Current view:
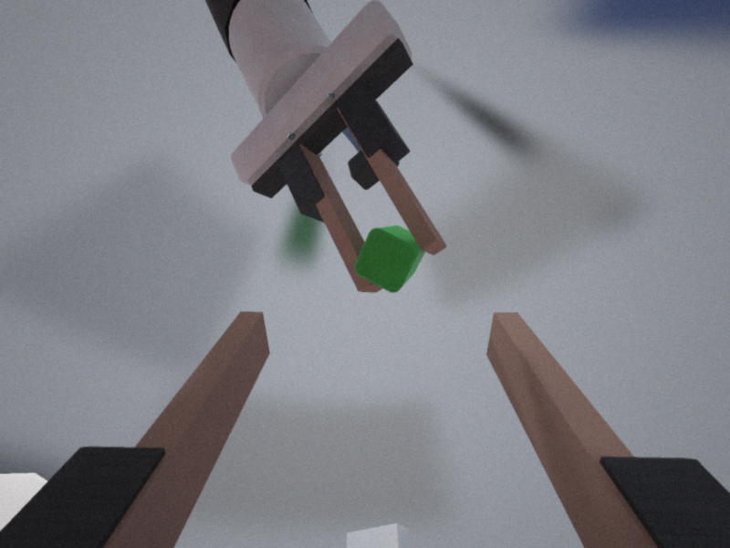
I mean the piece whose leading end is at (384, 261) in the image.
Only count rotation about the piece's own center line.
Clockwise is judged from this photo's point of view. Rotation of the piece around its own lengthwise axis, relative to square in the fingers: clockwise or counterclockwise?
Counterclockwise
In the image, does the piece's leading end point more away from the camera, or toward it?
Toward
